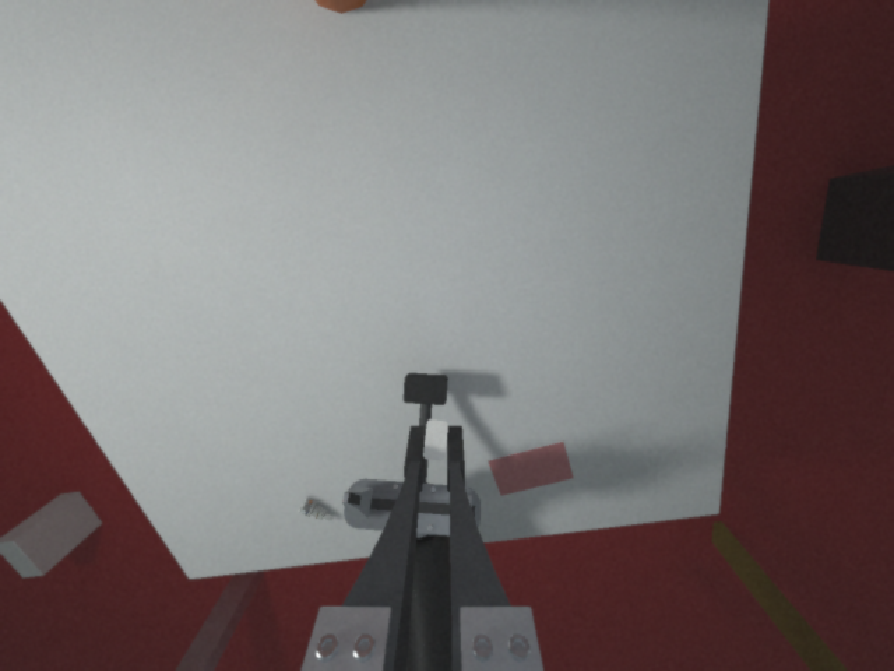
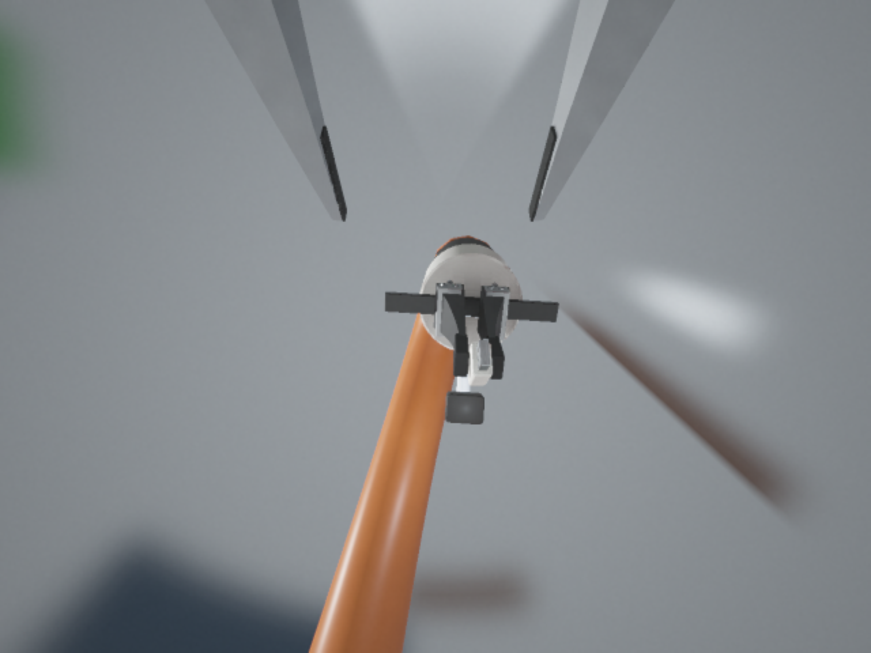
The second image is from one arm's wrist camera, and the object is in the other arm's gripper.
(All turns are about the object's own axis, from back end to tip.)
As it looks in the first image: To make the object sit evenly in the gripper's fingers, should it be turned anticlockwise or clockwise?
anticlockwise
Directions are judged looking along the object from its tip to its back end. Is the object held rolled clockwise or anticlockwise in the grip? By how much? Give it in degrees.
anticlockwise, 6°
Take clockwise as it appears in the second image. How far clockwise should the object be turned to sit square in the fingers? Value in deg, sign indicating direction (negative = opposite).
+6
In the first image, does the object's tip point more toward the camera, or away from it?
away
